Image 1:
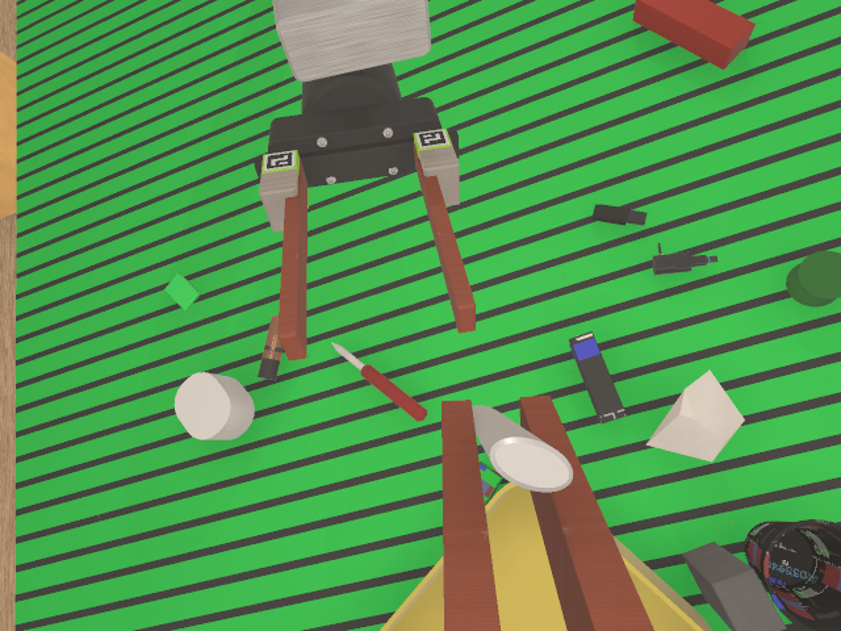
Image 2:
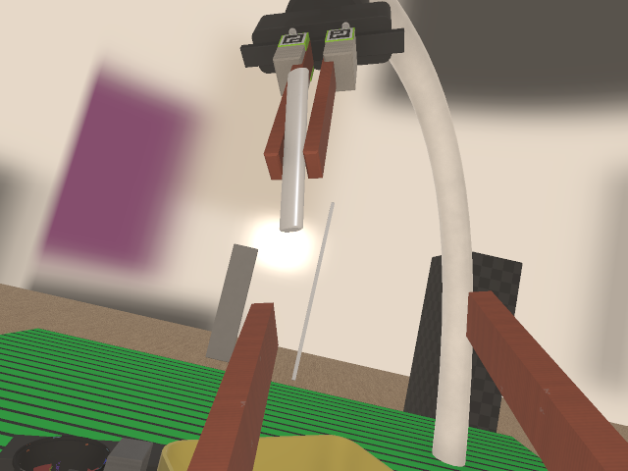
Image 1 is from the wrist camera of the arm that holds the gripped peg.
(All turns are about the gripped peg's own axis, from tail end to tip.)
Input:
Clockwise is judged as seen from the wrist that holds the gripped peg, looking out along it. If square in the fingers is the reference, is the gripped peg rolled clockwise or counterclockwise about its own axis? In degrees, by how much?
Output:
21° clockwise

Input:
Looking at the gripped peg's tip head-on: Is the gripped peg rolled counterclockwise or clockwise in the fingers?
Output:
counterclockwise

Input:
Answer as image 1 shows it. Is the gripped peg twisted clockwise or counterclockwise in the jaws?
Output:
clockwise
